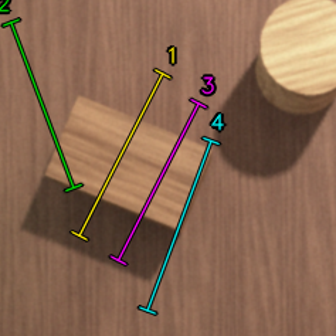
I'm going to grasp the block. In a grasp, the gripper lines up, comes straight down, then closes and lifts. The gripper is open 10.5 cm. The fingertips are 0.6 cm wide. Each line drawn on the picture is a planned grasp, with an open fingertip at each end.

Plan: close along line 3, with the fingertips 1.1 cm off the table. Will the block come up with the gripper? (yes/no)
yes
